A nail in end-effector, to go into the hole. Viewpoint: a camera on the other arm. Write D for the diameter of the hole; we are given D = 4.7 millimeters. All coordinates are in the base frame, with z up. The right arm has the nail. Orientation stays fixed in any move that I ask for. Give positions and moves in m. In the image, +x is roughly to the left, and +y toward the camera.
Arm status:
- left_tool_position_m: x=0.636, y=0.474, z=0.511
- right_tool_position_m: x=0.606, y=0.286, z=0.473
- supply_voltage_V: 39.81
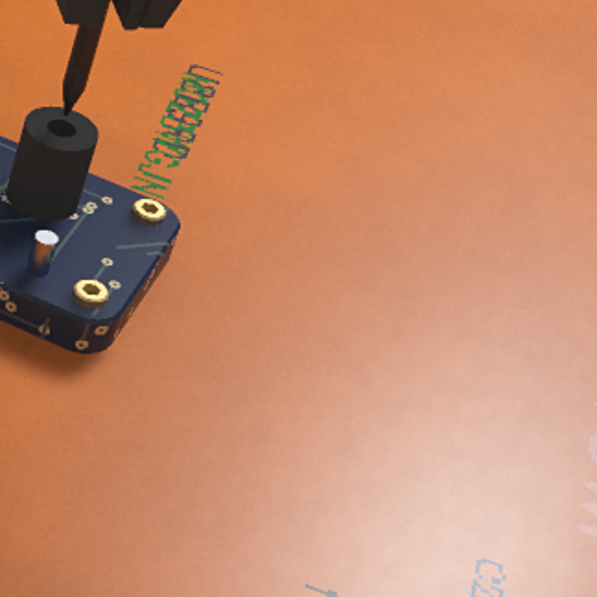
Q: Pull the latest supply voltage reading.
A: 39.81 V

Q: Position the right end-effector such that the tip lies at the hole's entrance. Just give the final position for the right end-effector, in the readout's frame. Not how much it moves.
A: x=0.606, y=0.286, z=0.471
